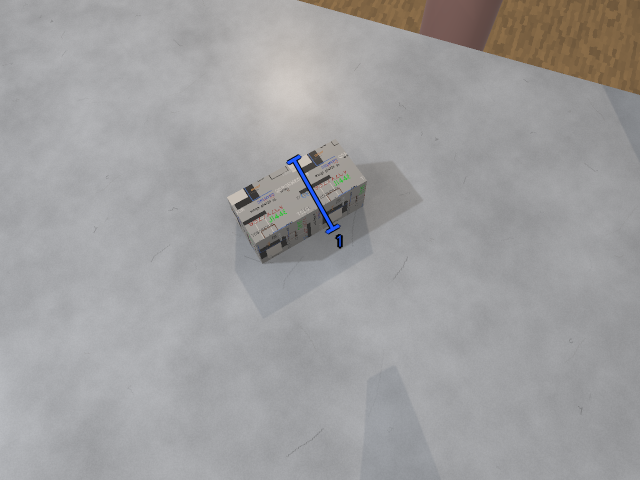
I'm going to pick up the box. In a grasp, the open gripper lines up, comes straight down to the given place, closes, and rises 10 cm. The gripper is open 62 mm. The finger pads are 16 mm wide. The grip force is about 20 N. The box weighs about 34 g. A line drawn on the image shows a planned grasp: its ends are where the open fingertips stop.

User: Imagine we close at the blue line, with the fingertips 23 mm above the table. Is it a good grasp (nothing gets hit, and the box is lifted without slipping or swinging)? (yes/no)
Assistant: yes

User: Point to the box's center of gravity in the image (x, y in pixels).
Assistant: (298, 201)
